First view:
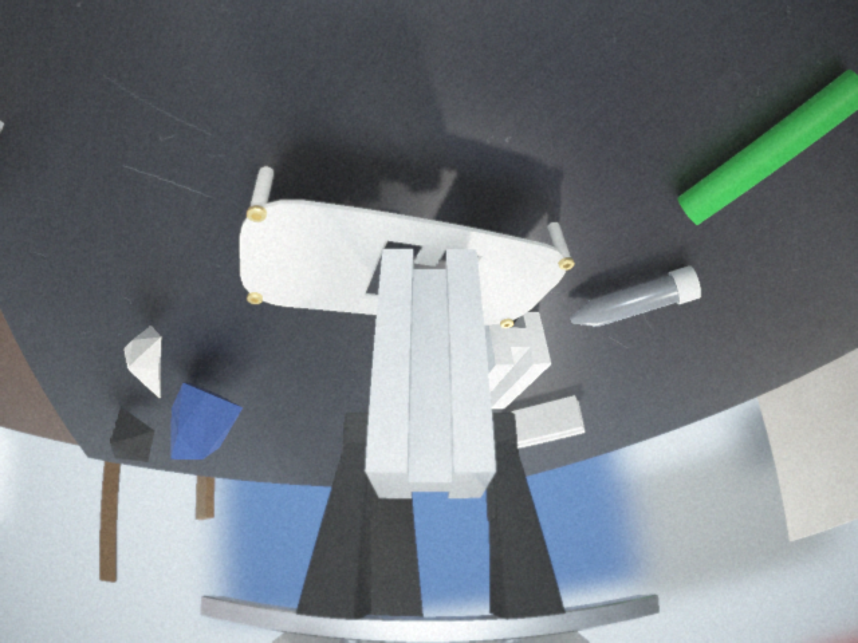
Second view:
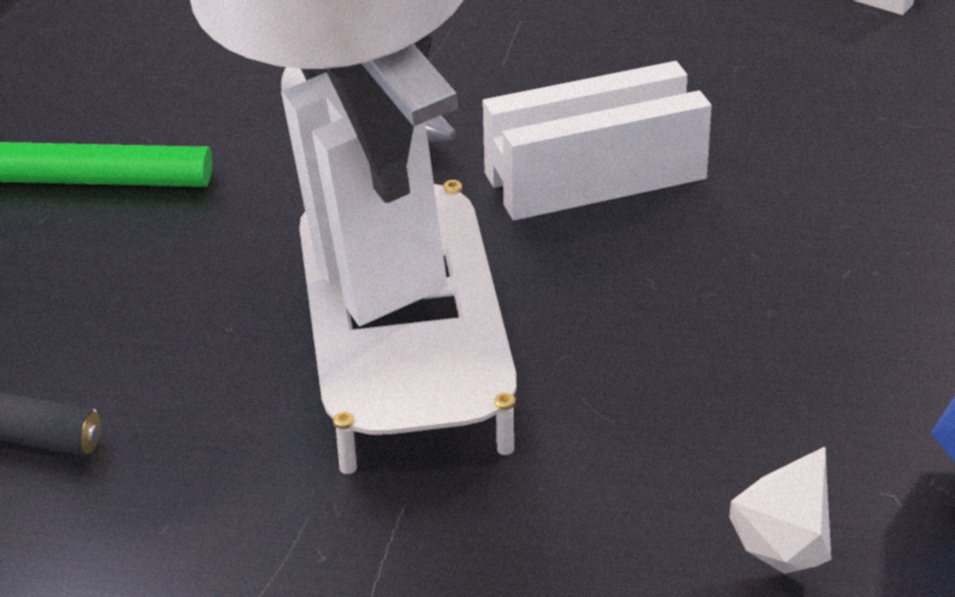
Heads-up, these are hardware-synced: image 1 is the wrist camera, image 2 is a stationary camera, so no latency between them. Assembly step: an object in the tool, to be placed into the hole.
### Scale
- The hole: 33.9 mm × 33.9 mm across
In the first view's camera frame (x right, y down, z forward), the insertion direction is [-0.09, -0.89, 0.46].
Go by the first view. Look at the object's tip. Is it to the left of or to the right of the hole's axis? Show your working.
Leading end at (429, 279), hole at (419, 277)
Gap along the axis ≈ 4.5 mm
Pushed straight in, it lands at (428, 269)
Its miss has a component of 10.0 px to the right
Scale that way ≈ 2.71 px/mm
Offset = 10.0 / 2.71 = 3.7 mm
=> Right
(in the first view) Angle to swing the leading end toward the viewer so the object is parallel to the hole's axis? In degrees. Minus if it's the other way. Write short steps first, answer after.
If it were straight, the object would be seen about 56° from end-on
It's seen about 49° from end-on
Its rear end leans 56 - 49 = 7° toward the viewer, so its leading end points away from the viewer
=> 7
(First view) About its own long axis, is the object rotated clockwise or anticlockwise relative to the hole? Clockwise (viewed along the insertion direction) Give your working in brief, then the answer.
Across its leading end, its midline runs from (386, 279) to (472, 279)
Matched to the hole, that would run from (387, 270) to (469, 289)
So it's rolled about 20° anticlockwise
=> Anticlockwise
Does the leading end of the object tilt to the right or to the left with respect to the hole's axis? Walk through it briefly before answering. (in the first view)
Leading end at (429, 279)
50 mm back along its center line: (430, 408)
If it were straight, that would be at (444, 414)
The difference has a component of 14.1 px to the left
At about 3.33 px/mm, that's 14.1 / 3.33 = 4.2 mm
Its rear end leans asin(4.2 / 50) = 5° that way, so its leading end points to the right
=> Right
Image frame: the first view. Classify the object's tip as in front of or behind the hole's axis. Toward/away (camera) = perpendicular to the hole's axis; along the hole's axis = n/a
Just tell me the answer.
In front
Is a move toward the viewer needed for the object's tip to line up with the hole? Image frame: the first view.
No
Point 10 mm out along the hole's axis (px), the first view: (421, 300)
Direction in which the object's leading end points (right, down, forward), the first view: [0.00, -0.83, 0.56]
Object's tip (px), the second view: (381, 276)
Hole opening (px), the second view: (399, 288)
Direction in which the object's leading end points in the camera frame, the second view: [0.08, 0.69, 0.72]
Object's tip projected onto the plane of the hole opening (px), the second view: (382, 287)
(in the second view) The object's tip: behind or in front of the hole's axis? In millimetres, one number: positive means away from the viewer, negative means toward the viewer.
1.3
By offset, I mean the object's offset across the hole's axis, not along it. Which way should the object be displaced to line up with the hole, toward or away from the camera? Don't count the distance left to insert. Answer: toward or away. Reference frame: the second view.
toward
